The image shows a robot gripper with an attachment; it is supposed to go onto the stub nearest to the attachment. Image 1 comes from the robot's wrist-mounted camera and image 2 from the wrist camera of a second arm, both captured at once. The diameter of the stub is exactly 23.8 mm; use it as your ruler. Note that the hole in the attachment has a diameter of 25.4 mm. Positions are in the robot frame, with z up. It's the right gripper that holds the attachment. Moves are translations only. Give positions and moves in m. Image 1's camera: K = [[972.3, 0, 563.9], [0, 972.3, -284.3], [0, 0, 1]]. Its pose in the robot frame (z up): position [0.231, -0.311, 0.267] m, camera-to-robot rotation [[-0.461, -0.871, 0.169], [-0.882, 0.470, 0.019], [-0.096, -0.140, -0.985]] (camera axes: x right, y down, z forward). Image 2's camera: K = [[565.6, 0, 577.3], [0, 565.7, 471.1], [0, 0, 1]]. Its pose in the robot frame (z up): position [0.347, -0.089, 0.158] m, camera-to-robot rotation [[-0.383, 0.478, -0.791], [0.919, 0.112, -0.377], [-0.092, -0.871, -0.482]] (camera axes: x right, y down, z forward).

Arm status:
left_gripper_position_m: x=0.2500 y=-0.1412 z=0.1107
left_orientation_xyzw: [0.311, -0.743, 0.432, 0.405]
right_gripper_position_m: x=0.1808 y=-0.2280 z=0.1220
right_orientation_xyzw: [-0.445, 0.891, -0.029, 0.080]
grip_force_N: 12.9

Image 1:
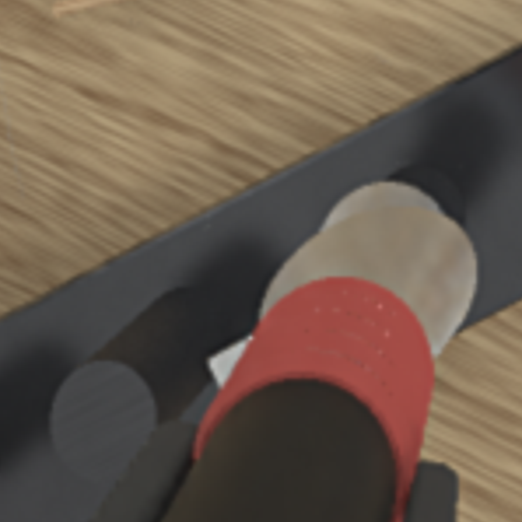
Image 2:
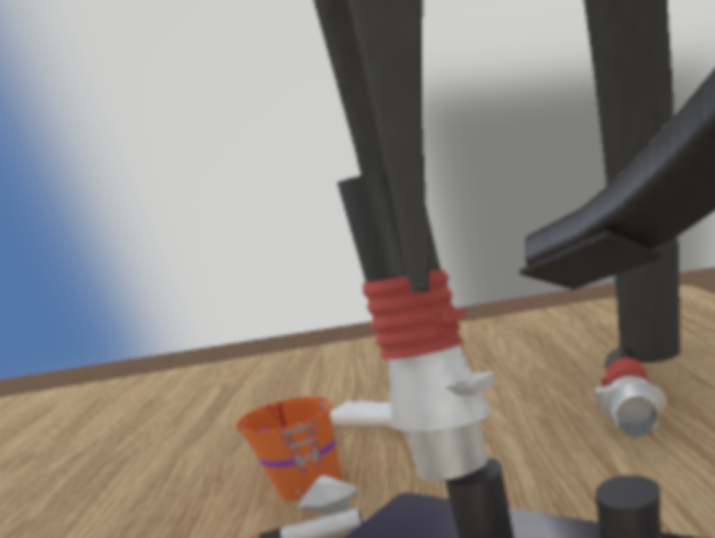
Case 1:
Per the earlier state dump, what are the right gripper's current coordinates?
x=0.1808 y=-0.2280 z=0.1220
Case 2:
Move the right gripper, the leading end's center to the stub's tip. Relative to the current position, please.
x=-0.0044 y=0.0057 z=-0.0039
